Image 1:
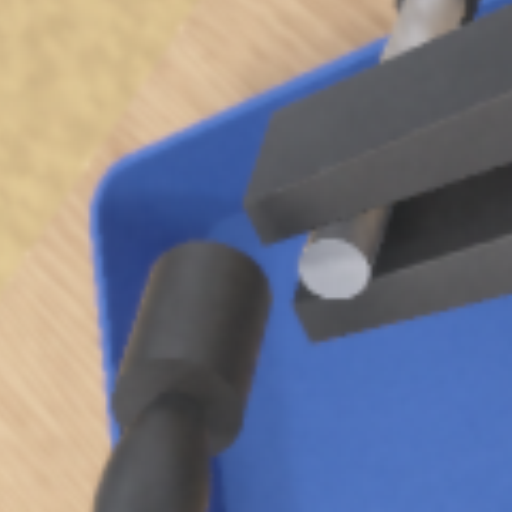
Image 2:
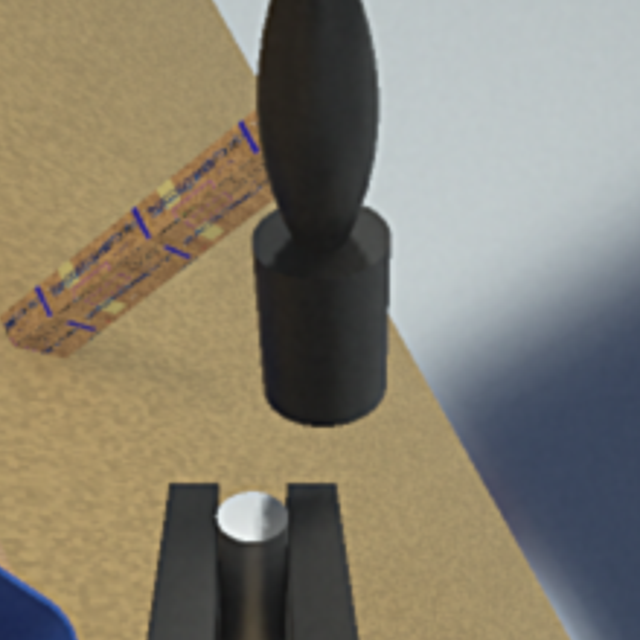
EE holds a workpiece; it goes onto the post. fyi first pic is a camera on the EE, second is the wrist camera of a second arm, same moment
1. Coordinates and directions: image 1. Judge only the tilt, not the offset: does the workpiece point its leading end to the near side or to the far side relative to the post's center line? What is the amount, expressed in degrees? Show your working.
If it were straight, the workpiece would be seen about 39° from end-on
It's seen about 39° from end-on
Its back end leans 39 - 39 = 0°
=> 0°
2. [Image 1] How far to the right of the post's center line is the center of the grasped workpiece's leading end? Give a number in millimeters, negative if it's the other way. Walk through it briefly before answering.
Leading end at (210, 291), post at (333, 269)
Gap along the axis ≈ 11.3 mm
Pushed straight on, it lands at (237, 230)
Its miss has a component of 103.3 px left
Scale that way ≈ 9.19 px/mm
Offset = 103.3 / 9.19 = 11.2 mm
=> -11.2
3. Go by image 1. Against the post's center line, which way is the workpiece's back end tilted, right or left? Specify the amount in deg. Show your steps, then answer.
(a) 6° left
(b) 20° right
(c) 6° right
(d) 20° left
Leading end at (210, 291)
30 mm back along its center line: (154, 490)
If it were straight, that would be at (125, 479)
The difference has a component of 31.1 px right
At about 10.66 px/mm, that's 31.1 / 10.66 = 2.9 mm
Its back end leans asin(2.9 / 30) = 6° that way, so its leading end points left
=> c
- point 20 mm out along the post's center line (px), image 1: (290, 383)
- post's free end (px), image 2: (252, 516)
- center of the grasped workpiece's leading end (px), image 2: (324, 386)
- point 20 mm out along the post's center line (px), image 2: (252, 367)
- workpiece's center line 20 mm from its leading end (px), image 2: (320, 226)
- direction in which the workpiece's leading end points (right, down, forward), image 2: [0.07, 0.65, 0.75]
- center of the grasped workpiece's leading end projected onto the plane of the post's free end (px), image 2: (320, 466)
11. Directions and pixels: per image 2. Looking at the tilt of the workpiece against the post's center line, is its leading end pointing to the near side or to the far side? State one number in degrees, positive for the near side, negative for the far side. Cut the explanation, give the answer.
-4
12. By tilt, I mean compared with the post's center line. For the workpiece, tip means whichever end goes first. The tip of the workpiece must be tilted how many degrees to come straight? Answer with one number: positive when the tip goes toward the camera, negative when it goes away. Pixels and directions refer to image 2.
+4°
